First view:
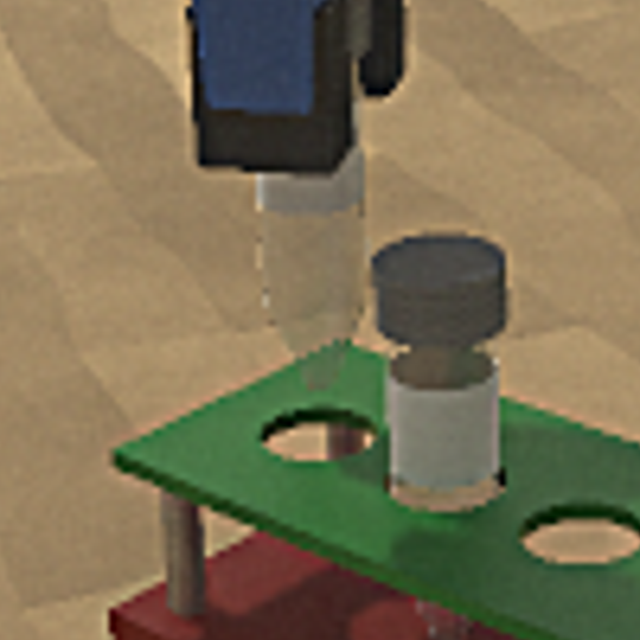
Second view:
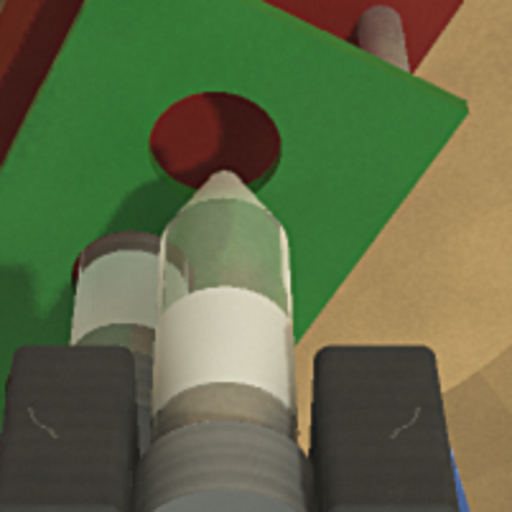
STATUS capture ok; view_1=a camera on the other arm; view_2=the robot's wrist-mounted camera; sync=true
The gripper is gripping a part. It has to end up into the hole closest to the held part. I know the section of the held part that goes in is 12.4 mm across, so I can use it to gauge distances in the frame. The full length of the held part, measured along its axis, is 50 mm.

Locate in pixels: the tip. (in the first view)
(319, 384)
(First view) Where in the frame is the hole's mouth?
(318, 433)
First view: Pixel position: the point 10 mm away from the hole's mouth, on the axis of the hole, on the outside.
(315, 358)
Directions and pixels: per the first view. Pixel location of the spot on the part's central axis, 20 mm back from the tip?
(312, 230)
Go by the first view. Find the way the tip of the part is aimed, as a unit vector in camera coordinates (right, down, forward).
[0.04, 0.97, 0.24]
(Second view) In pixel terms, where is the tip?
(224, 183)
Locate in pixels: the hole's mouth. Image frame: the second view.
(214, 149)
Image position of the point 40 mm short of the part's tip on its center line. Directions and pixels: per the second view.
(224, 465)
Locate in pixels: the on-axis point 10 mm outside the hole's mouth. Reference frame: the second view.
(214, 205)
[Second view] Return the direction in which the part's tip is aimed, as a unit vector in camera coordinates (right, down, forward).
[0.00, -0.69, 0.73]
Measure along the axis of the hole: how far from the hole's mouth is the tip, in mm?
6.0 mm
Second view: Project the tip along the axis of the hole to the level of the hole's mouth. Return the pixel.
(224, 150)
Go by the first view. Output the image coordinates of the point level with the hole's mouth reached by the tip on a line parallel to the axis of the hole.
(322, 430)
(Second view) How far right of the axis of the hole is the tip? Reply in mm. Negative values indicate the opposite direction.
1.0
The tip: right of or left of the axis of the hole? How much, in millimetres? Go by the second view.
Right, 1.0 mm
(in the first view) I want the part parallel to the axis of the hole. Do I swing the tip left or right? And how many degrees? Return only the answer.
0°
